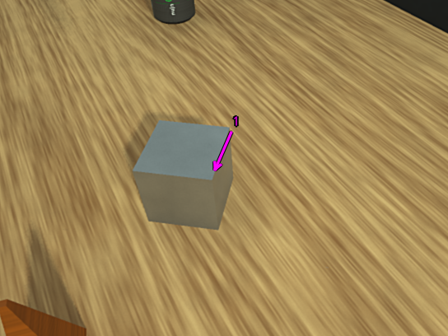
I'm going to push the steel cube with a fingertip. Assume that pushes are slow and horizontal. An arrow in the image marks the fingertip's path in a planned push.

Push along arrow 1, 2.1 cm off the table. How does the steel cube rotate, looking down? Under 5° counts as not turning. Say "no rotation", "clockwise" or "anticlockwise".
clockwise

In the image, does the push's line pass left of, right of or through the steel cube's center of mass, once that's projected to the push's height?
Right of it

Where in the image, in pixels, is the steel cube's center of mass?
[188, 174]

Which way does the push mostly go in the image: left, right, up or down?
down

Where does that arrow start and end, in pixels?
From [231, 132] to [215, 169]
